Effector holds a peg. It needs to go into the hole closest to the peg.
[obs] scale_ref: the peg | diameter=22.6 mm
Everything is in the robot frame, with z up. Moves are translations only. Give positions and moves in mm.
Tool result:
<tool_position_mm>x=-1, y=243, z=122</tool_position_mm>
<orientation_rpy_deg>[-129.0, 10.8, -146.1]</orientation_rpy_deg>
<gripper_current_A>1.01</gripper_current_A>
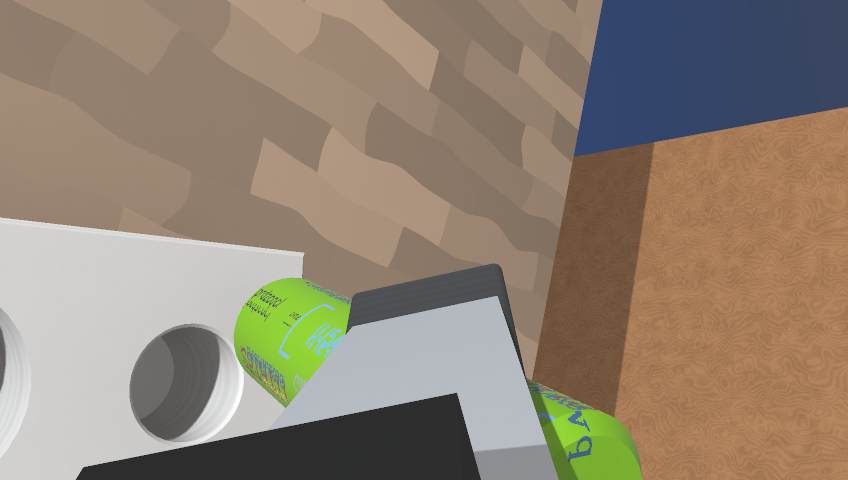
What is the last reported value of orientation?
[-129.0, 10.8, -146.1]
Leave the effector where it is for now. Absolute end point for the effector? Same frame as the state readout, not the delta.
x=-1, y=243, z=122
